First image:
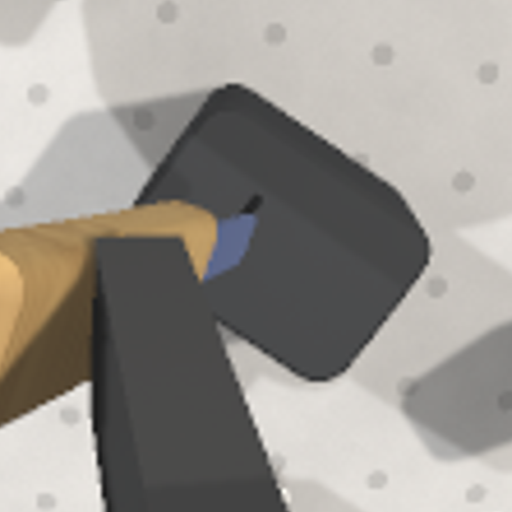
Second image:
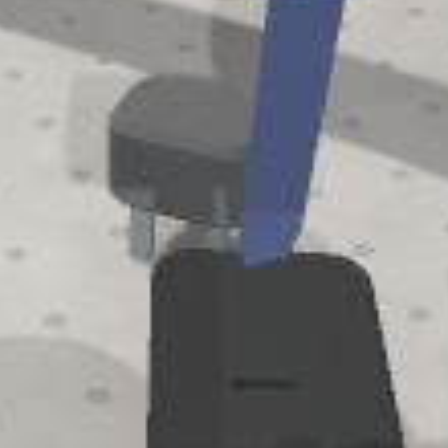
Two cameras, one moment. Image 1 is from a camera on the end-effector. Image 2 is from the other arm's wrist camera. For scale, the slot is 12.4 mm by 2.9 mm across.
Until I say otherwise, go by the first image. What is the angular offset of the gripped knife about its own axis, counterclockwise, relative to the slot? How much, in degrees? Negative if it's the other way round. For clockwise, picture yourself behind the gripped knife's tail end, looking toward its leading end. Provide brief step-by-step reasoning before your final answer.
Across its leading end, its midline runs from [242, 253] to [255, 217]
Matched to the slot, that would run from [237, 250] to [260, 220]
So it's rolled about 18° counterclockwise
So: 18
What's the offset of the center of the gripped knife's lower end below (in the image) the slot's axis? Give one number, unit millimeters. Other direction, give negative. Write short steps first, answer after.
Leading end at [249, 235], slot at [244, 216]
Gap along the axis ≈ 29.4 mm
Pushed straight in, it lands at [250, 208]
Its miss has a component of 7.1 px up in the image
Scale that way ≈ 3.93 px/mm
Offset = 7.1 / 3.93 = 1.8 mm
So: -1.8
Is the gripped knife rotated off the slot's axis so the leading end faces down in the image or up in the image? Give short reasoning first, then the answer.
Leading end at [249, 235]
50 mm back along its center line: [191, 259]
If it were straight, that would be at [244, 298]
The difference has a component of 37.0 px up in the image
At about 5.35 px/mm, that's 37.0 / 5.35 = 6.9 mm
Its tail end leans asin(6.9 / 50) = 8° that way, so its leading end points down in the image
So: Down
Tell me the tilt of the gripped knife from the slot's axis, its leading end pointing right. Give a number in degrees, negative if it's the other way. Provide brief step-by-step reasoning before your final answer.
Leading end at [249, 235]
50 mm back along its center line: [191, 259]
If it were straight, that would be at [244, 298]
The difference has a component of 54.6 px left
At about 5.65 px/mm, that's 54.6 / 5.65 = 9.7 mm
Its tail end leans asin(9.7 / 50) = 11° that way, so its leading end points right
So: 11
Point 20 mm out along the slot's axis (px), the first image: [243, 234]
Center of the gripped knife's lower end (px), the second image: [265, 260]
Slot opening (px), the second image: [264, 384]
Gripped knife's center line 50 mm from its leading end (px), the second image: [301, 30]
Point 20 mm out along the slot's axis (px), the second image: [273, 303]
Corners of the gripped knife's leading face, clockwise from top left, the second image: [242, 263], [287, 253], [288, 257], [244, 267]
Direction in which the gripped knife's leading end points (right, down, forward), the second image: [-0.09, 0.47, 0.88]
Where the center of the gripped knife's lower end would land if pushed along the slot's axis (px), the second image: [252, 383]
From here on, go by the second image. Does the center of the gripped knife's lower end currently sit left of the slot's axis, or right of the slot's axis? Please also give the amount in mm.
Left, 2.3 mm
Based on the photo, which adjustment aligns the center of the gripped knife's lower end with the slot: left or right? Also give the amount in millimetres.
Right, 2.3 mm
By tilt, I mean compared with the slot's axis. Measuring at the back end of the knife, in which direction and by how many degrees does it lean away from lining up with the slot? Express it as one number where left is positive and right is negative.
-2°
